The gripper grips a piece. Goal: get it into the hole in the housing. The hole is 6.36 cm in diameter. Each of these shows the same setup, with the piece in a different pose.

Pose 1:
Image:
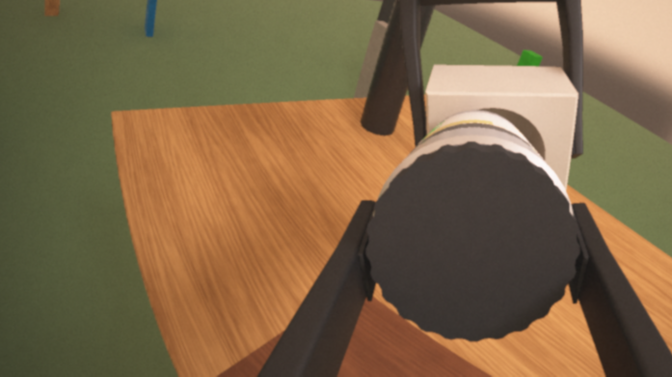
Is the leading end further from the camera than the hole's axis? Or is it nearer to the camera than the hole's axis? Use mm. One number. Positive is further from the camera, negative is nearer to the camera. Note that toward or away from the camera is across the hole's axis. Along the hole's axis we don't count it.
-2.5

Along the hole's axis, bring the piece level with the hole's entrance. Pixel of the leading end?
[475, 155]

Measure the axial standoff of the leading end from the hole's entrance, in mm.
10.8

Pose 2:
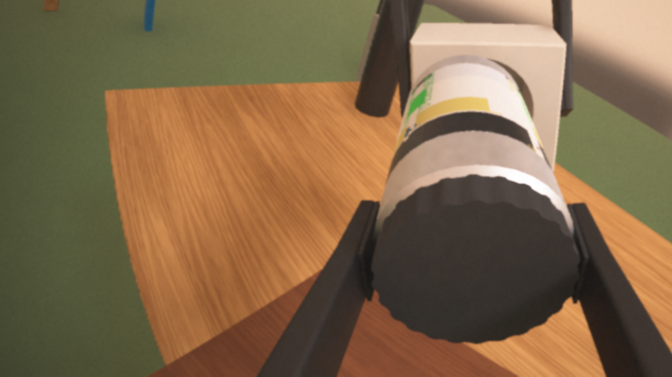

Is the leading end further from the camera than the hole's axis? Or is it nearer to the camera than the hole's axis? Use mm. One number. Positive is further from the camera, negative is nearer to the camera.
-6.4

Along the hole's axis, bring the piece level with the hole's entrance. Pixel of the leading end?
[465, 101]

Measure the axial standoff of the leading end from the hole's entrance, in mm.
11.0

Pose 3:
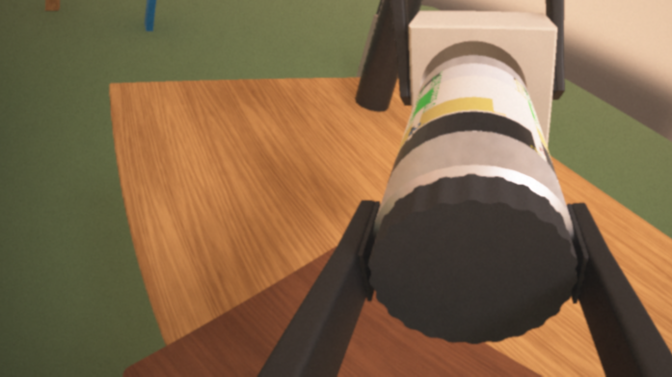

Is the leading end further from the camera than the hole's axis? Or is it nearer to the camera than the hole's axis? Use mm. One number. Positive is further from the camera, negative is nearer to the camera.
0.0

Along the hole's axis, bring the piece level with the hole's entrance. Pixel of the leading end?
[473, 93]

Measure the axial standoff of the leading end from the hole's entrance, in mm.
25.0
